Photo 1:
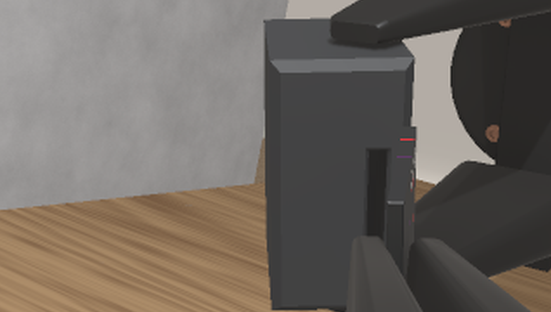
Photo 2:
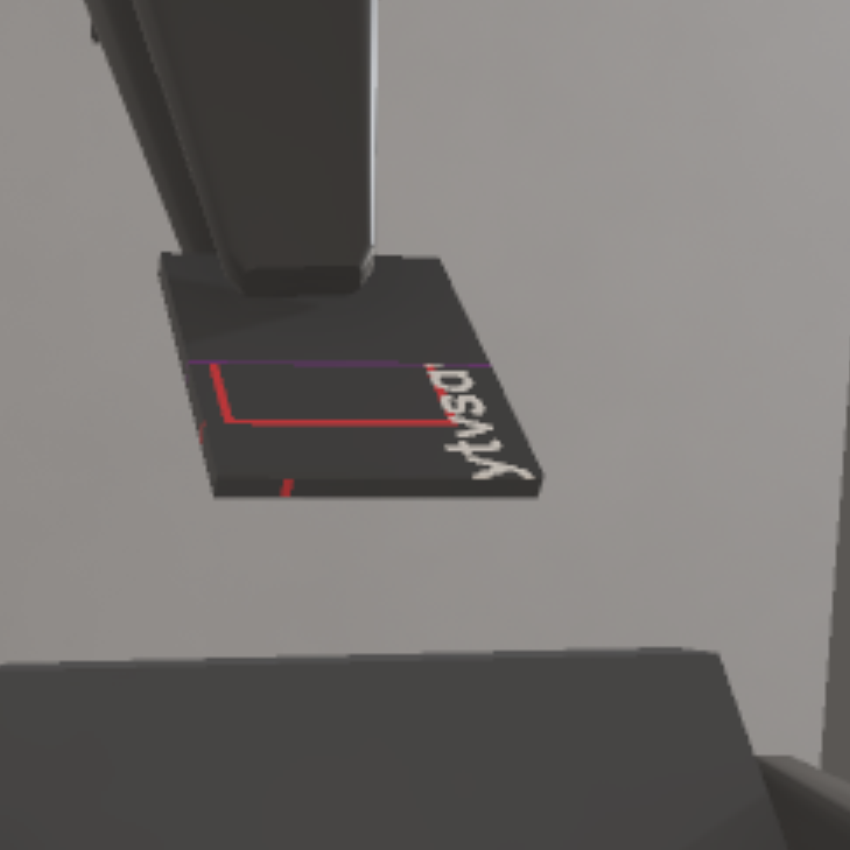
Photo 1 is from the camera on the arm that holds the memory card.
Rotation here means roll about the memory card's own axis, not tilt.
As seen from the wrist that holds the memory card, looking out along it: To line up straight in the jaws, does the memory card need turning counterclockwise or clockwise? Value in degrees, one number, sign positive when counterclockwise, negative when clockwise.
-5
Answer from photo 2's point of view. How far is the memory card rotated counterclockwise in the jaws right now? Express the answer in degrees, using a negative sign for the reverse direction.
-5
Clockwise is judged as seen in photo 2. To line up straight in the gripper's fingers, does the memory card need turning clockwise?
No
